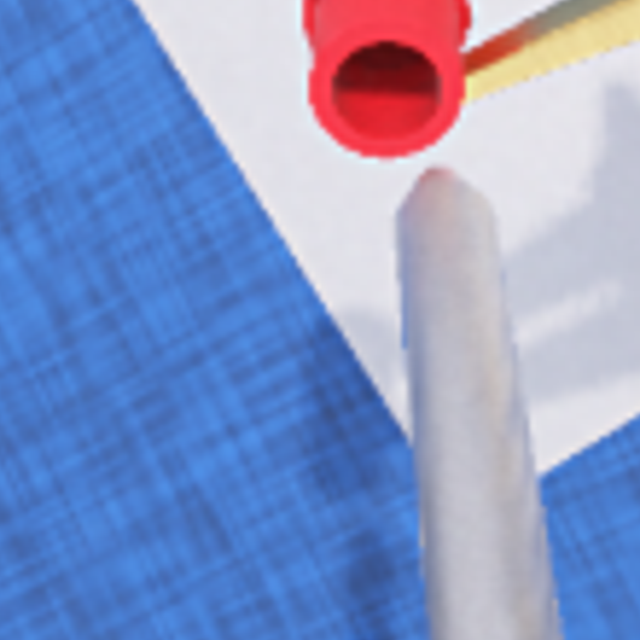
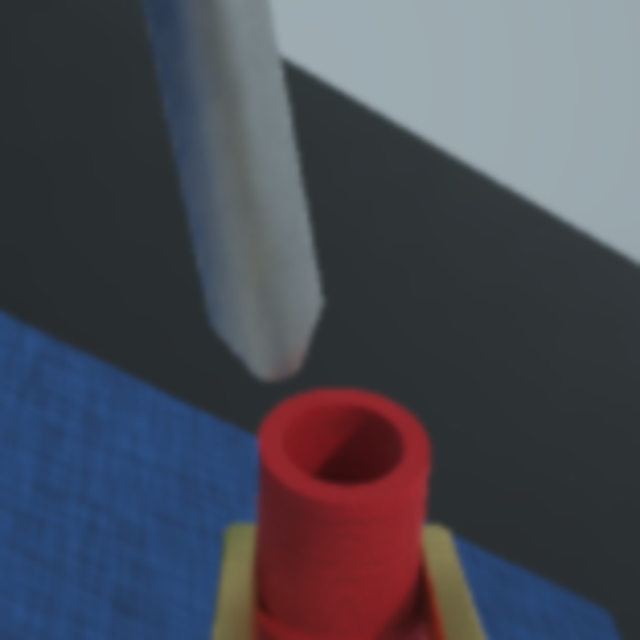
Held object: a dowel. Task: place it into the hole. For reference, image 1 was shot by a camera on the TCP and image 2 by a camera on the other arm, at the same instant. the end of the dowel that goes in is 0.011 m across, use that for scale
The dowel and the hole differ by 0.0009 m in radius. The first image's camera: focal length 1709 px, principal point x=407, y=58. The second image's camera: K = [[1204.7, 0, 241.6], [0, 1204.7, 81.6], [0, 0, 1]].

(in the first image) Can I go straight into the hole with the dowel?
No. Tilt the dowel's rear end 3° to the left and 10° toward the viewer, pivoting on its tip. Shift the dowel 5.5 mm to the left and 5.2 mm toward the viewer. Then slide it straight in.
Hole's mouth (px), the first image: x=386, y=91
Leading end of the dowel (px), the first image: x=439, y=181
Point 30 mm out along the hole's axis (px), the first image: x=387, y=237
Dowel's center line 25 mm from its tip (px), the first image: x=460, y=353
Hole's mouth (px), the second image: x=343, y=442
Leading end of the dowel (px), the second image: x=276, y=365
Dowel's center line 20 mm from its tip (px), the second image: x=241, y=185
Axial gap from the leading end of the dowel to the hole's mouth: 11.3 mm
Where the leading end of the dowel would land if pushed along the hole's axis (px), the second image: x=274, y=456
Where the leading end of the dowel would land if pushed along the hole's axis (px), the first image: x=436, y=130

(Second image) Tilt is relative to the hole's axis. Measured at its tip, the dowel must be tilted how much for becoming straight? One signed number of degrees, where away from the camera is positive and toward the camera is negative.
+2°
